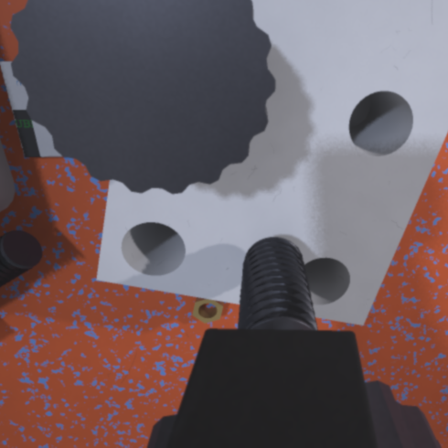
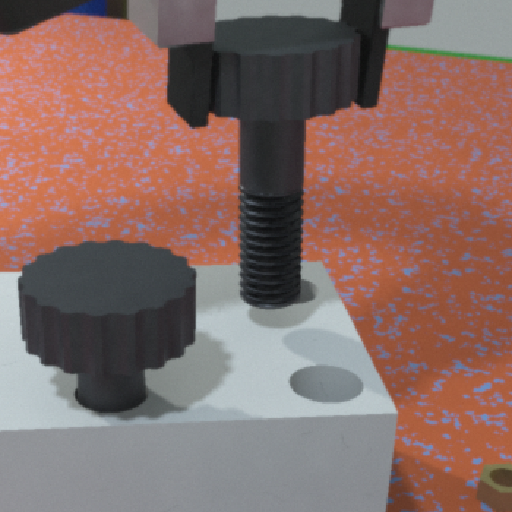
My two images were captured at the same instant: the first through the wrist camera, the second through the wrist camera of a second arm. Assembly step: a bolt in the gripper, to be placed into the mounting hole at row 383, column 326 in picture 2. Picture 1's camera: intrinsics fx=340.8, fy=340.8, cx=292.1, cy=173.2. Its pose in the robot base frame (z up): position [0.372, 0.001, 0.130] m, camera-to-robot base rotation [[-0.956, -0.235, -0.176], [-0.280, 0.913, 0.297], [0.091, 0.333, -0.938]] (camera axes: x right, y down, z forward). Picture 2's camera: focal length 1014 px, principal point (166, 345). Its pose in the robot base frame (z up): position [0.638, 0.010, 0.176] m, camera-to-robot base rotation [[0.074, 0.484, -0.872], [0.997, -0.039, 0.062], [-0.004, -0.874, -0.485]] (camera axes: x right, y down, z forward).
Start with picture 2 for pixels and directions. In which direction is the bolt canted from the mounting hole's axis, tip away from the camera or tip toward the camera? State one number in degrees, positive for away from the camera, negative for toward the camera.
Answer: 1
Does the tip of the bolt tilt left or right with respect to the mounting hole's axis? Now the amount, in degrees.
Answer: right, 2°
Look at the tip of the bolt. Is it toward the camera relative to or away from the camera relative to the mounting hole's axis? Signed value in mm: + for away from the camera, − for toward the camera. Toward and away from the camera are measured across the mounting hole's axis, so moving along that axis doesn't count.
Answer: 36
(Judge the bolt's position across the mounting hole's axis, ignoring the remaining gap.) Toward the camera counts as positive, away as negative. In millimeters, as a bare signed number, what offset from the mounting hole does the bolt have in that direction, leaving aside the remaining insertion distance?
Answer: -36
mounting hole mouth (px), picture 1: (153, 249)
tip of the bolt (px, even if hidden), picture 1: (273, 262)
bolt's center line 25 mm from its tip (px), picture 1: (276, 313)
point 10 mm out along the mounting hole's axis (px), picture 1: (144, 266)
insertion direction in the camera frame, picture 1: [-0.09, -0.33, 0.94]
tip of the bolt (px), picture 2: (270, 295)
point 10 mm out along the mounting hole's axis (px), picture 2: (328, 353)
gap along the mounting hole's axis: 9 mm
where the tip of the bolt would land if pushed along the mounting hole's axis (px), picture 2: (268, 321)
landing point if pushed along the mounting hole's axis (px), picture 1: (272, 247)
